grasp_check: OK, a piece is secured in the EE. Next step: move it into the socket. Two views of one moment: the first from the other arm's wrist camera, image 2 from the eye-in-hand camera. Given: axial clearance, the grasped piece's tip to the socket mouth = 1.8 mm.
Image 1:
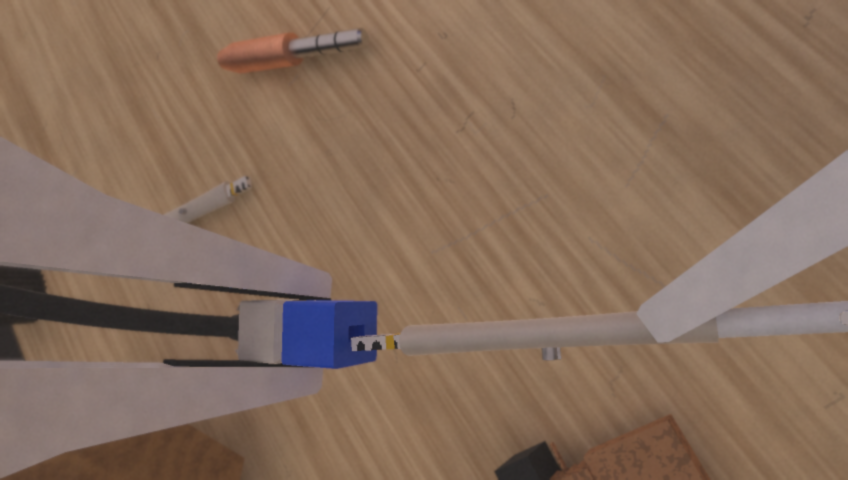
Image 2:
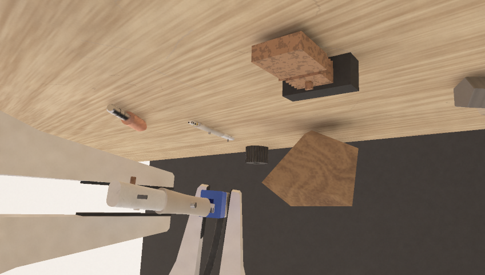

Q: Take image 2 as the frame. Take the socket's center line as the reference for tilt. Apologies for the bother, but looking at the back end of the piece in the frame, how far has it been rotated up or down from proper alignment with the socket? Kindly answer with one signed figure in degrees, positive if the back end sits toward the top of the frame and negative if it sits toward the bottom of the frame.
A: +3°

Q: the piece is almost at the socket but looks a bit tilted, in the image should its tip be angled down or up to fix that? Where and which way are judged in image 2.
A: its tip should be angled up.

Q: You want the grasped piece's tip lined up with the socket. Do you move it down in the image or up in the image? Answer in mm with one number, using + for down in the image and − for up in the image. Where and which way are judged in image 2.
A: -2.2

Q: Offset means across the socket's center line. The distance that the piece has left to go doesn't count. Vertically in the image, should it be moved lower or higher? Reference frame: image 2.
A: Higher

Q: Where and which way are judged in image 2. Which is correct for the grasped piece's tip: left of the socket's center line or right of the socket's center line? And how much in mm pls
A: right, 1.4 mm

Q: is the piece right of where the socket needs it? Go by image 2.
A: yes

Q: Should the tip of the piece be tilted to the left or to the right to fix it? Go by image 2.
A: The tip should be tilted to the left.
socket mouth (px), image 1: [356, 333]
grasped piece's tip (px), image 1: [357, 343]
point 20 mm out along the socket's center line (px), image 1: [458, 338]
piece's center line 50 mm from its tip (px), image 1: [667, 326]
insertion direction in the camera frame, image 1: [-0.88, 0.03, 0.47]
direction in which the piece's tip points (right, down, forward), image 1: [-0.90, 0.12, 0.42]
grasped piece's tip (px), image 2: [212, 208]
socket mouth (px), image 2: [210, 203]
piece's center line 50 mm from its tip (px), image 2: [168, 201]
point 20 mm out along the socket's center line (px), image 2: [200, 203]
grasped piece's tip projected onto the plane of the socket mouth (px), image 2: [213, 208]
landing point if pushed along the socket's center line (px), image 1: [349, 342]

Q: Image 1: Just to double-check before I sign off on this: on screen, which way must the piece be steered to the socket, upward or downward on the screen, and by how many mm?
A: Upward, 1.7 mm
